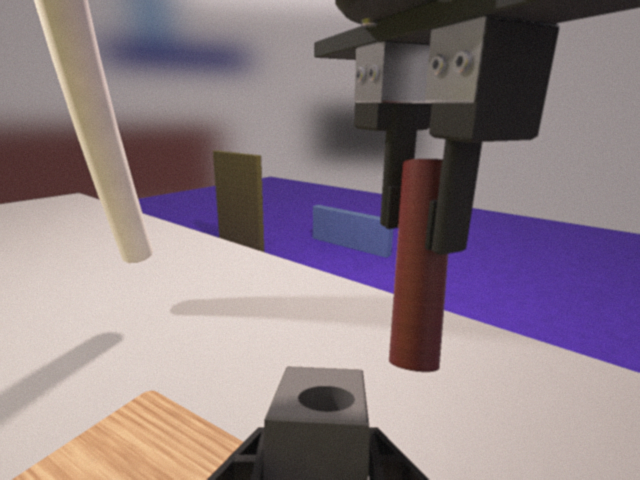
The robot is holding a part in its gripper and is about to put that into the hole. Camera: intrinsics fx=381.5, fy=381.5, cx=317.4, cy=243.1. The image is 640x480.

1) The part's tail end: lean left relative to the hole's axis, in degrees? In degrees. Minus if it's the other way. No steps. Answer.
-3
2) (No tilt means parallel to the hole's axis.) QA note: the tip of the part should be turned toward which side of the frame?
Right
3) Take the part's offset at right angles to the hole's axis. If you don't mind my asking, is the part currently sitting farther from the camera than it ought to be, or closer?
farther
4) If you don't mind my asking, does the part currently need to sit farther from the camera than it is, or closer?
closer
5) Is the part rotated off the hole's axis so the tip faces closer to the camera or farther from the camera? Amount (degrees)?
3° closer
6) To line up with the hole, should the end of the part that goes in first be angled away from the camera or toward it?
away
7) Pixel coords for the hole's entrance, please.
(326,397)
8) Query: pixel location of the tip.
(413,363)
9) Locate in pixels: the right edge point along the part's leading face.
(439,366)
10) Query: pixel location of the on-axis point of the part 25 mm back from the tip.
(419,287)
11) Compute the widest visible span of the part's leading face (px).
52
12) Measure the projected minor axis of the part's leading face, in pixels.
14
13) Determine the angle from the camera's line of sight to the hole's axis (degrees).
65
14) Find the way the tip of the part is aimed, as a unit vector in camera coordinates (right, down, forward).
[-0.07, 1.00, 0.01]
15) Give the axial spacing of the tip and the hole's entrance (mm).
6
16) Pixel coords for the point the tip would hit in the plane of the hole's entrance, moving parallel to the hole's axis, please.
(413,382)
